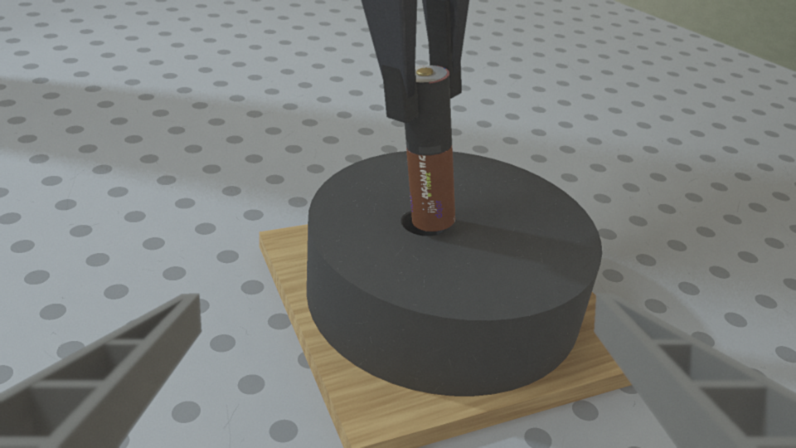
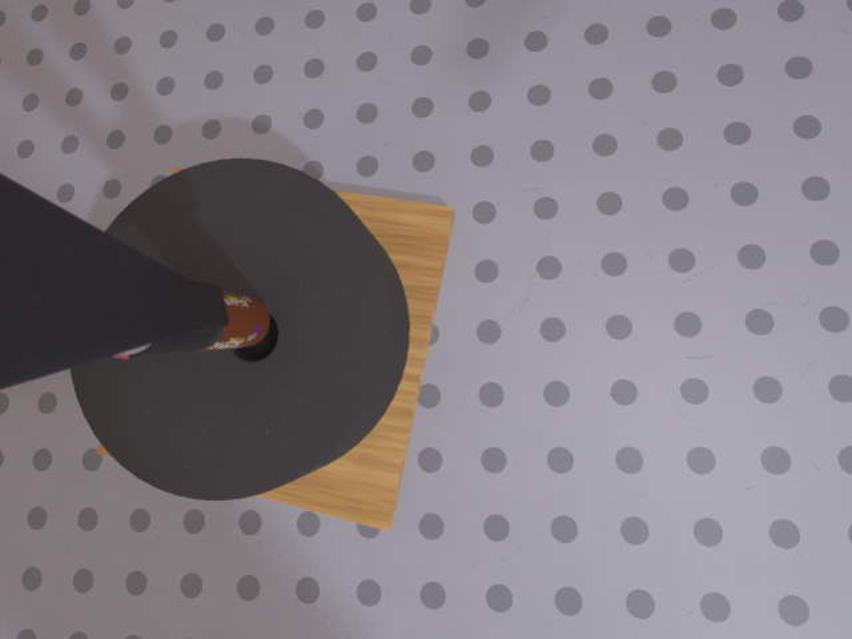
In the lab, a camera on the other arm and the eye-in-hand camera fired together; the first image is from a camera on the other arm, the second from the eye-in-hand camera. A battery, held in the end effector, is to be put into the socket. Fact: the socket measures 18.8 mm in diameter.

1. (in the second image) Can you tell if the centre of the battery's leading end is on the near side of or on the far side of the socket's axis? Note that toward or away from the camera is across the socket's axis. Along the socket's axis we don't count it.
far side
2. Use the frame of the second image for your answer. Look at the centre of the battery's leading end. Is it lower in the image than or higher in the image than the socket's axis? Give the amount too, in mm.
higher, 4.2 mm
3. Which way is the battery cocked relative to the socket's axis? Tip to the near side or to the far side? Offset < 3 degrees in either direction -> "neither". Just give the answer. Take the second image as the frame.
far side
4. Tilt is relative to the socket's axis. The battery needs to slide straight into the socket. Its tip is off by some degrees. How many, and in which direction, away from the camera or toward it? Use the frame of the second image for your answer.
8 degrees, away from the camera.
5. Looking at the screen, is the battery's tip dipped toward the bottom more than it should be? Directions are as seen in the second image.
No
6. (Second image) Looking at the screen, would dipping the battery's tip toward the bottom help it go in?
Yes
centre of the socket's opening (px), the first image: (423,222)
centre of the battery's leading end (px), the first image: (433,220)
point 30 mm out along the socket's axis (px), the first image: (431,161)
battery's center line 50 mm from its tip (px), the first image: (427,110)
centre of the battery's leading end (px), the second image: (244,321)
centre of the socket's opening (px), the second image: (252,335)
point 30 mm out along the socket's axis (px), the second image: (202,324)
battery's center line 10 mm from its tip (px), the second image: (232,320)
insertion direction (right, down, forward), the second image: [0.15, 0.13, 0.98]
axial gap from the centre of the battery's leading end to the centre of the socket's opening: 3.7 mm
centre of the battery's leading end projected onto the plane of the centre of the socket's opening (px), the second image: (250,322)
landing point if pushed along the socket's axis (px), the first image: (432,227)
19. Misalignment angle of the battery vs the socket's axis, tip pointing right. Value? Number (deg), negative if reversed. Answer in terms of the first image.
+10
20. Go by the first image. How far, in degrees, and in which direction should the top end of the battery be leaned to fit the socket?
10° to the right
